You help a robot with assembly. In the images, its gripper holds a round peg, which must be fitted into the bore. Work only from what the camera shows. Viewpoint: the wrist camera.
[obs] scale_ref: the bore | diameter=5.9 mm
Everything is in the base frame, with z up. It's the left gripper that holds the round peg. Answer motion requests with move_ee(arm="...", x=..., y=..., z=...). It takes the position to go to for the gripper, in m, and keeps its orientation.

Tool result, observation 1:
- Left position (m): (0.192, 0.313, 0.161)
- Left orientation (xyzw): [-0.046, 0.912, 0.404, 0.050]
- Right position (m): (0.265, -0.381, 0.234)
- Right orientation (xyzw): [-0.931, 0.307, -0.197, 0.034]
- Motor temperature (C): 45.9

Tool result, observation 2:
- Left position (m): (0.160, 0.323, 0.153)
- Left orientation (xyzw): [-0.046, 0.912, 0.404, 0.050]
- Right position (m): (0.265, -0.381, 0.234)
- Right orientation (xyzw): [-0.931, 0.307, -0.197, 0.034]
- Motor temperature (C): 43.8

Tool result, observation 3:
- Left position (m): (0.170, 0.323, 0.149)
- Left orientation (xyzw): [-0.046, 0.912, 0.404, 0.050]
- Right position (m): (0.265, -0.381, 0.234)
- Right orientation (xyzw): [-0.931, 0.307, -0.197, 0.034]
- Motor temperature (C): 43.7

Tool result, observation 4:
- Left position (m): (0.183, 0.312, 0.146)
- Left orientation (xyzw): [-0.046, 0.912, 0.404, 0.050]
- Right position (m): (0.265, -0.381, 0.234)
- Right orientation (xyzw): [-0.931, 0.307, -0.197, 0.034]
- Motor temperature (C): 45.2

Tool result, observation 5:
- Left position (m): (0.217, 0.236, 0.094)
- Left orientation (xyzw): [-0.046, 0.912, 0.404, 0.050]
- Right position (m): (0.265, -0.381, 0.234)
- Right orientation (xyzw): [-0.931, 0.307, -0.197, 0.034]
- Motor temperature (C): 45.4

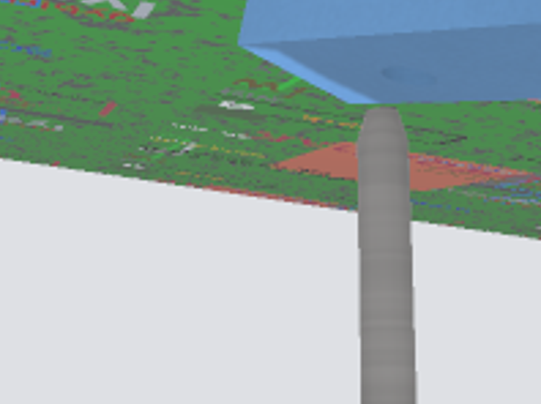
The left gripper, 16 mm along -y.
move_ee(arm="left", x=0.217, y=0.220, z=0.094)
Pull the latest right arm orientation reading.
[-0.931, 0.307, -0.197, 0.034]
